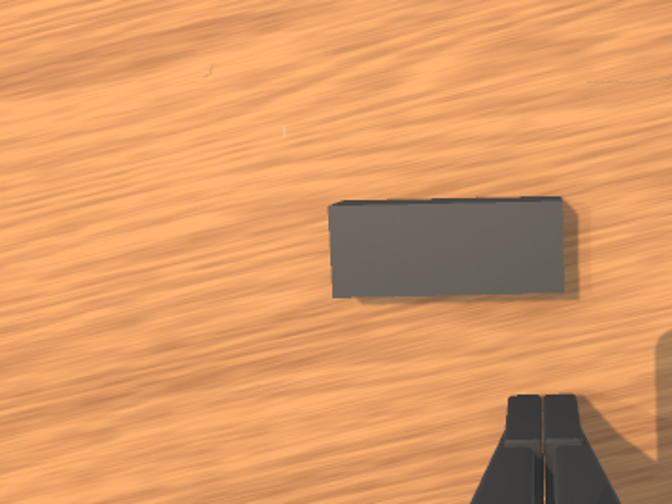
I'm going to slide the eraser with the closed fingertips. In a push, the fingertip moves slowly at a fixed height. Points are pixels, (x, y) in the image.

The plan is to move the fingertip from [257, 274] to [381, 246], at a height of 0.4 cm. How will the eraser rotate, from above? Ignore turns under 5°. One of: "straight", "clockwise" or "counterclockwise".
straight
